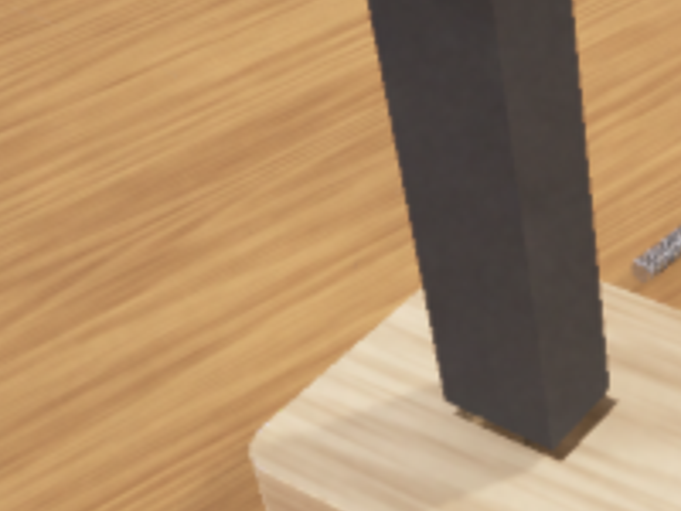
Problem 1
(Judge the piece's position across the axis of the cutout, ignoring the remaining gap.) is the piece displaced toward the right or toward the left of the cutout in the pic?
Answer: toward the left

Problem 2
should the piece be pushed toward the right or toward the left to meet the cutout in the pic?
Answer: toward the right

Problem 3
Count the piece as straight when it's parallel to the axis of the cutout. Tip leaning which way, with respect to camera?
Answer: Away from the camera.

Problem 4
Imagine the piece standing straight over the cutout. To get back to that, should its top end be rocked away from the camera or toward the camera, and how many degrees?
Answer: Away from the camera, 2 degrees.
